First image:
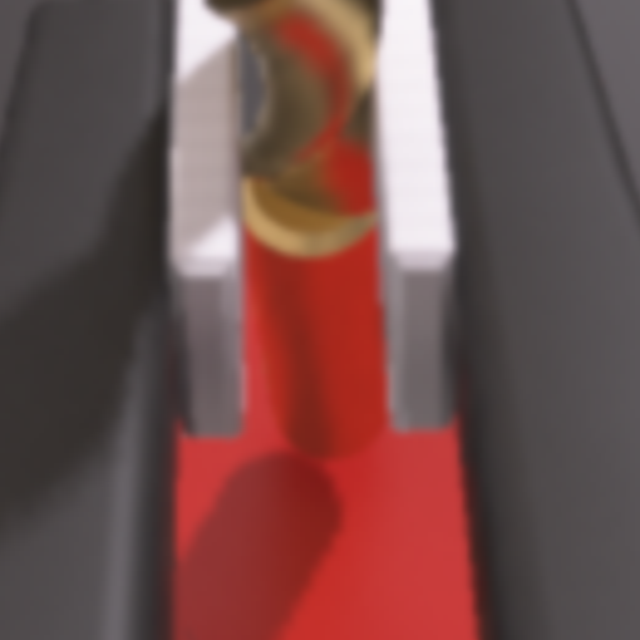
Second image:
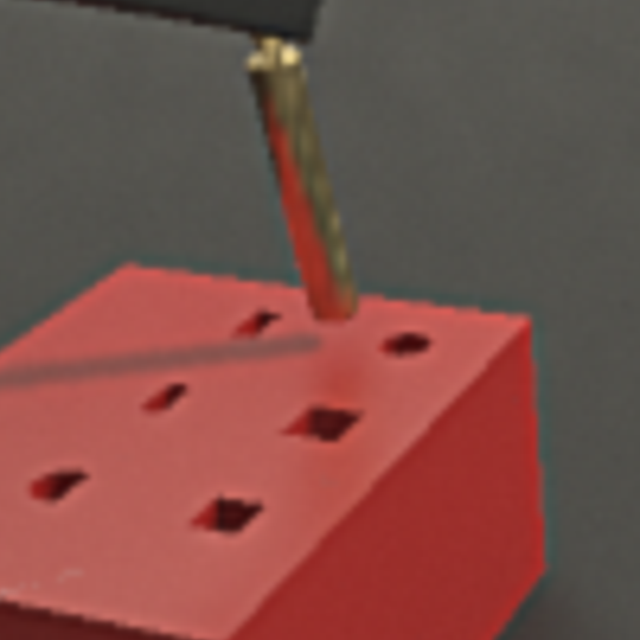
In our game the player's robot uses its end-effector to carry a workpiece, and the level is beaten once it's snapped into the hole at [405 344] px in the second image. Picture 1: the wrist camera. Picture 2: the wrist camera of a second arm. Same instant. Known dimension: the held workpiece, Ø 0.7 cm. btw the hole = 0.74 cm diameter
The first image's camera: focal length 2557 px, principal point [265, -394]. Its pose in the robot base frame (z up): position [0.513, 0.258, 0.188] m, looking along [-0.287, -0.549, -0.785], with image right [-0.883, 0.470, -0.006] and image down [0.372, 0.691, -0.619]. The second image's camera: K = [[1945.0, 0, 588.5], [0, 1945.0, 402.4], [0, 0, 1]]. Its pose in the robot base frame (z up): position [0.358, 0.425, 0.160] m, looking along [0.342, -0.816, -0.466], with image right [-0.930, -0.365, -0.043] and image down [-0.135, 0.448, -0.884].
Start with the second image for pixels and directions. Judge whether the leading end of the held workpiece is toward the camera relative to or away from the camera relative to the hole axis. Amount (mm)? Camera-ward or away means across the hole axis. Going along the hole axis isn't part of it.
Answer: away, 4 mm
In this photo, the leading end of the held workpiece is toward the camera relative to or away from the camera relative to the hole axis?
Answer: away
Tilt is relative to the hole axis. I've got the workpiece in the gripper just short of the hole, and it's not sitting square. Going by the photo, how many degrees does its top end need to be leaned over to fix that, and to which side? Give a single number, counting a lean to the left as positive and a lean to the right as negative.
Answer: -7°
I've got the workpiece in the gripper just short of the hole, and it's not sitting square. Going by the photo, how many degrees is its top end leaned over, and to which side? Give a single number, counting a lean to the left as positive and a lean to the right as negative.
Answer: 7°
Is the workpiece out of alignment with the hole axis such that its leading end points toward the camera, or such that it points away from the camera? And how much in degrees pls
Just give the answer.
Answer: away, 2 deg
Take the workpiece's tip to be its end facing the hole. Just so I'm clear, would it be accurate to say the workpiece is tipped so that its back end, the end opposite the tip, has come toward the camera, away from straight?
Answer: Yes
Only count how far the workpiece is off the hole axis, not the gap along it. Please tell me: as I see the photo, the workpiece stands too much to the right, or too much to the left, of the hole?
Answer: Too much to the left
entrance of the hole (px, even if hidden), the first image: [463, 332]
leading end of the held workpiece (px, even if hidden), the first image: [331, 400]
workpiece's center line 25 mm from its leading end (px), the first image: [318, 266]
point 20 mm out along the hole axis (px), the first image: [484, 184]
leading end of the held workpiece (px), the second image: [336, 314]
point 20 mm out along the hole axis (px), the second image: [392, 211]
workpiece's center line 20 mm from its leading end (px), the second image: [304, 184]
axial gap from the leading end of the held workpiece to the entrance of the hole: 4 mm
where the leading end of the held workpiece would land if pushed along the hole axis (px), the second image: [339, 339]
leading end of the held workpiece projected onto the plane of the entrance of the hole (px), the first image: [330, 425]
